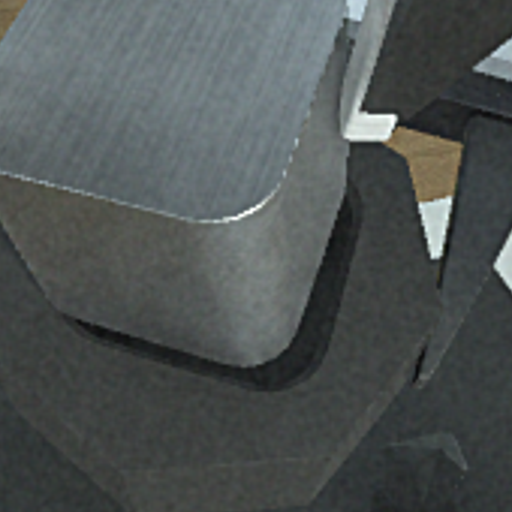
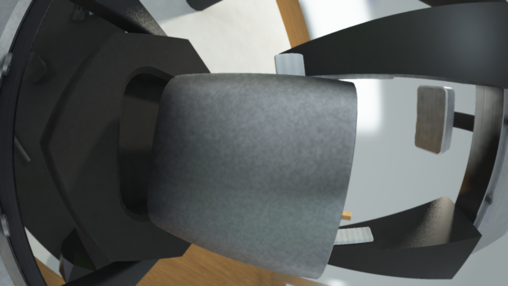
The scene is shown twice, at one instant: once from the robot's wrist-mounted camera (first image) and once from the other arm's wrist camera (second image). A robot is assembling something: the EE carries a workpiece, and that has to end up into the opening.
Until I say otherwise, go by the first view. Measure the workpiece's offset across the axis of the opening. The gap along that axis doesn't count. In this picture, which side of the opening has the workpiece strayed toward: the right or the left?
It has strayed toward the left.

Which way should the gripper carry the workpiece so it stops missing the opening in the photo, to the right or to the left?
It should carry it to the right.

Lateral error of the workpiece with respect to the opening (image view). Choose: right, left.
Left

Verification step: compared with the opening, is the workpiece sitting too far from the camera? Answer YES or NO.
NO

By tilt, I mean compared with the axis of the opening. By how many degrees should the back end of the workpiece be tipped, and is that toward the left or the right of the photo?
7°, toward the right.

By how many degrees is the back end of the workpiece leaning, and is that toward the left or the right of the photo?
7°, toward the left.

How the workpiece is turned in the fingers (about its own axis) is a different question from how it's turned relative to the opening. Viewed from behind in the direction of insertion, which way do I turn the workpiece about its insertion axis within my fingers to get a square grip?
Anticlockwise

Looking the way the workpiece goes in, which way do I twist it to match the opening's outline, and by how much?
Counterclockwise, 3°

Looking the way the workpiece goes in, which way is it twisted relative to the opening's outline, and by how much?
Clockwise, 3°
